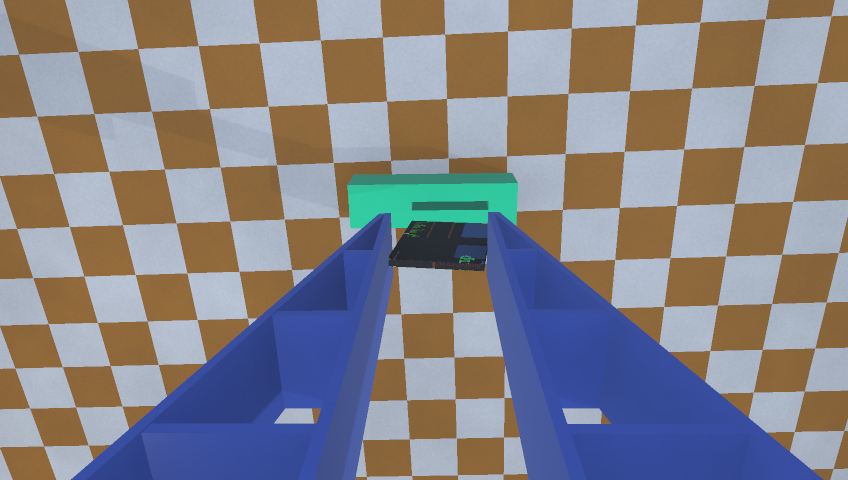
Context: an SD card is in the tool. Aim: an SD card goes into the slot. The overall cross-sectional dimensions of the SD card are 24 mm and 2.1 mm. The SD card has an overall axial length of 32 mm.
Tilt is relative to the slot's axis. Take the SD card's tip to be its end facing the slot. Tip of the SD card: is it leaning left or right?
Right.
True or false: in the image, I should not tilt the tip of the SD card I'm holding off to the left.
False
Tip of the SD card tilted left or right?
Right
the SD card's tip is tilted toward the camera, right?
no
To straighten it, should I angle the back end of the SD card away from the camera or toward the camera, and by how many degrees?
Away from the camera, 2 degrees
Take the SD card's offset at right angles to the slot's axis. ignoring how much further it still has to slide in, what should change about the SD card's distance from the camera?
make it closer
